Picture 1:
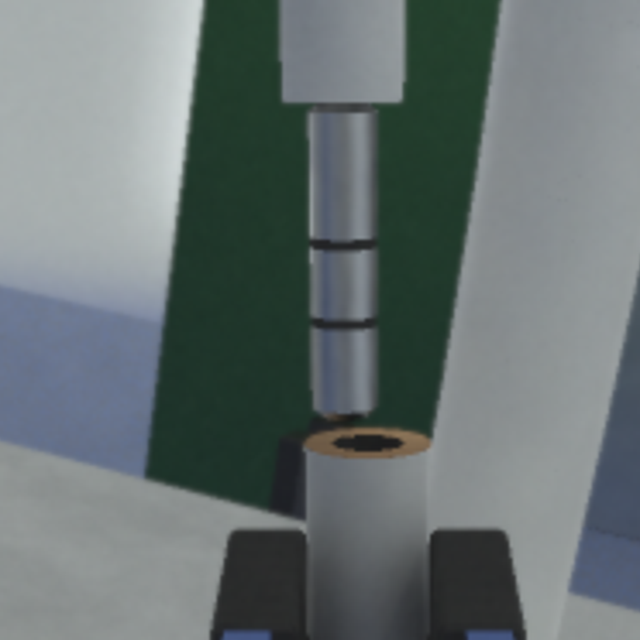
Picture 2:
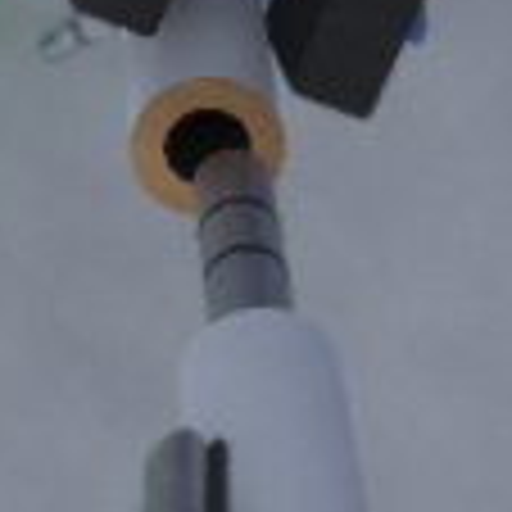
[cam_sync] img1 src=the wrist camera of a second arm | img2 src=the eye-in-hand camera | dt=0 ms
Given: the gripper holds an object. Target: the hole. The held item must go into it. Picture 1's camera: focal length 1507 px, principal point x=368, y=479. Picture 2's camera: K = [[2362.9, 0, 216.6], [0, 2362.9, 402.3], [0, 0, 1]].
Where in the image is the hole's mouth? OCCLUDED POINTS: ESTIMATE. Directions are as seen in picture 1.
x=368, y=443
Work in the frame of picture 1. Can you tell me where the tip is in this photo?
x=345, y=415
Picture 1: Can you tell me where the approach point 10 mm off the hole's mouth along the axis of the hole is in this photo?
x=368, y=342
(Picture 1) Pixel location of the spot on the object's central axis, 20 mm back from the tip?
x=343, y=209
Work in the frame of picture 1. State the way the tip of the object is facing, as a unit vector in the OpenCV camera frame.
[0.00, 0.96, 0.28]
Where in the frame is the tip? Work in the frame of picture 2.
x=232, y=179
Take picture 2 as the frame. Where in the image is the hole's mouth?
x=207, y=147
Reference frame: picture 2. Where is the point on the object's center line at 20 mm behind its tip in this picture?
x=250, y=305
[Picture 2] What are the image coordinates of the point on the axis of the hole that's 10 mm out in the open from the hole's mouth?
x=213, y=207
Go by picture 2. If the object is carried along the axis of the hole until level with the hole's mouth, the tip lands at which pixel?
x=230, y=164
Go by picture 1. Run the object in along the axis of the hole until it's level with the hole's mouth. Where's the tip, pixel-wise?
x=345, y=441
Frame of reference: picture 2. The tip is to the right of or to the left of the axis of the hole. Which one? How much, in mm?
right, 1.6 mm
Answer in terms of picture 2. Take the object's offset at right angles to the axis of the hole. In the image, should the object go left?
Yes
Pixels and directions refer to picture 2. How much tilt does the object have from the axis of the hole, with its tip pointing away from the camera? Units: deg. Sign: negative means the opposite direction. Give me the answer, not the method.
+0.7
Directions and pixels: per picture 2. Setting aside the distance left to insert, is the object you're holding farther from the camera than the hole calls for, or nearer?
Farther
